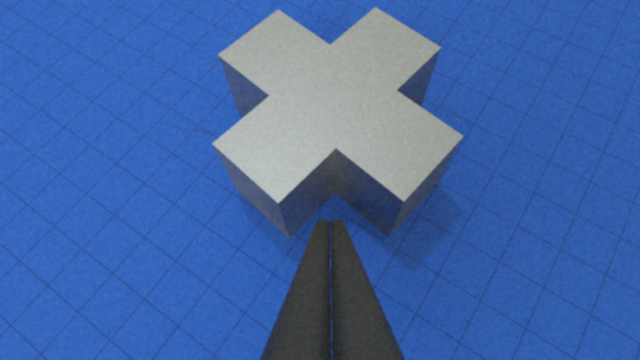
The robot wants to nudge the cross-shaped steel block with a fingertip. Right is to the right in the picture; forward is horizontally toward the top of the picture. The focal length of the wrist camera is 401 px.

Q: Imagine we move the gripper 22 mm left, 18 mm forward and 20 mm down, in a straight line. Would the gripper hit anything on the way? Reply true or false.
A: true

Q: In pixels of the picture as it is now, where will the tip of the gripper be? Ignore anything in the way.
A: (270, 206)

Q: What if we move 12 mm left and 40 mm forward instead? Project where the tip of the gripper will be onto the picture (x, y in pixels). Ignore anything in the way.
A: (295, 128)
